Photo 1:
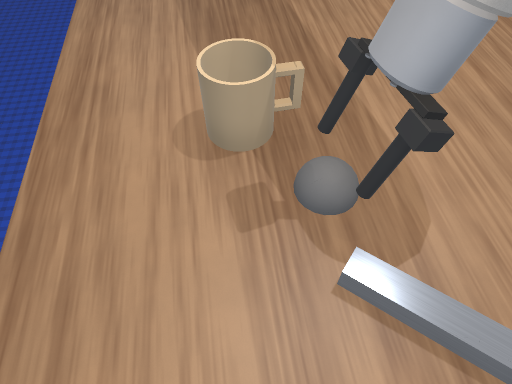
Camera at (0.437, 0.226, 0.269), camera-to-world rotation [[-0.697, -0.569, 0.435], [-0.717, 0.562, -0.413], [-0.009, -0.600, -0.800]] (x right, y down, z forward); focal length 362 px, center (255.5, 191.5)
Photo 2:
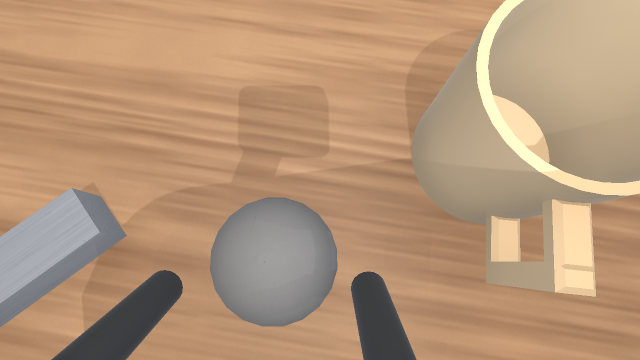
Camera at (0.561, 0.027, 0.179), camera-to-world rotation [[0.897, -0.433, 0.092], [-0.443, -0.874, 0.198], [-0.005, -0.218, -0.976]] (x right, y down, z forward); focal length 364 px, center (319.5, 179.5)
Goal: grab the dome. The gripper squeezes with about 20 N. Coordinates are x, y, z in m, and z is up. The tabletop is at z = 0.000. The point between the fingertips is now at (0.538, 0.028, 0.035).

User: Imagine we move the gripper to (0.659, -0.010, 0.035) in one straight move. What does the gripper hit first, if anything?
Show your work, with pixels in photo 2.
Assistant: Path of the gripper's tip: (267, 286) to (588, 233)
Height above the table: 0.035 m to 0.035 m
After 0.046 m, a finger hits the mug at (528, 288).
Answer: The mug

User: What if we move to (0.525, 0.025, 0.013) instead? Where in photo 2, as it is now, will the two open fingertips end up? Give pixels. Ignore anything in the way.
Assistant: (178, 302) and (324, 303)
